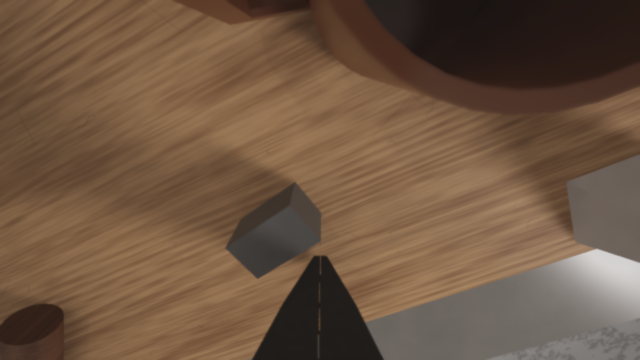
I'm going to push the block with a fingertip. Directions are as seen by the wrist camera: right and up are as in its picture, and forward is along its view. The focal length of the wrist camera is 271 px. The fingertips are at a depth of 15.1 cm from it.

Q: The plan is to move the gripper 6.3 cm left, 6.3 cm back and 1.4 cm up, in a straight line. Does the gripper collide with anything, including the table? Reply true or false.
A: true

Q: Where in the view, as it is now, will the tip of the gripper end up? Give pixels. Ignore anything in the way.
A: [126, 284]

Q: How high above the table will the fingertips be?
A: 5.8 cm
